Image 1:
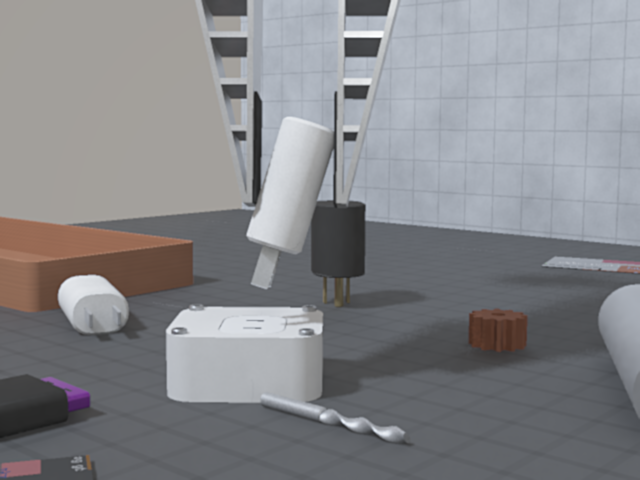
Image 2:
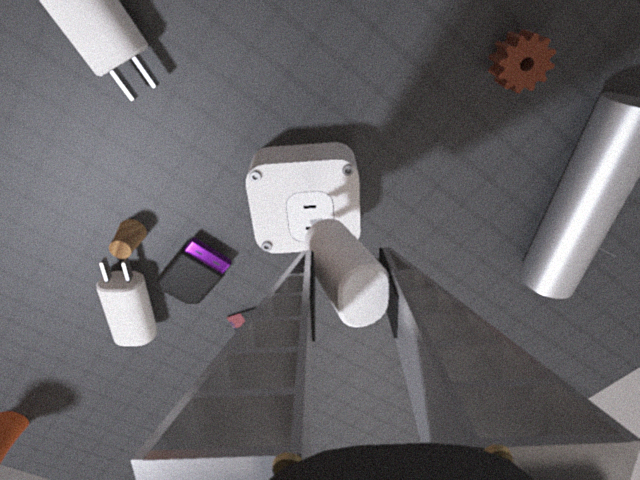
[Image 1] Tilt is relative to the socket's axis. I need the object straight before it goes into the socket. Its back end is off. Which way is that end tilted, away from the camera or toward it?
Away from the camera.

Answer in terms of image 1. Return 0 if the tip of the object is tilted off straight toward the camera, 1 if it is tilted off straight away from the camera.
0

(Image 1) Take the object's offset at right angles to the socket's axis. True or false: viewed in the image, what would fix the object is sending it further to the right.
False

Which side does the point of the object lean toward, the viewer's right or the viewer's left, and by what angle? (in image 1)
The viewer's left, 18°

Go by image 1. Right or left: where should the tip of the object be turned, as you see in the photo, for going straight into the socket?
right
